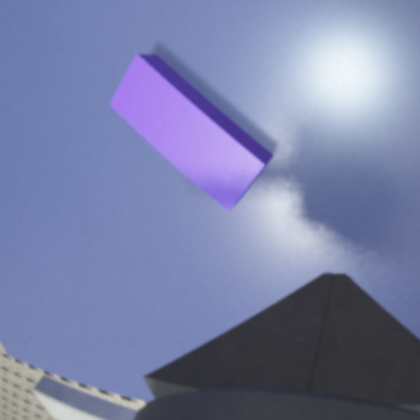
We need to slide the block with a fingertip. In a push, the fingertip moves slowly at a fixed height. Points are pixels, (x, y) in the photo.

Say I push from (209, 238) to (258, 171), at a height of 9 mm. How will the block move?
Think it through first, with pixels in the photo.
In the photo, it goes mostly up.
The center of mass is at (188, 129).
The push's line passes right of the center of mass.
Pushing up, right of the center of mass, turns it counterclockwise.
Answer: It slides, and turns counterclockwise by about 35° (seen from above).
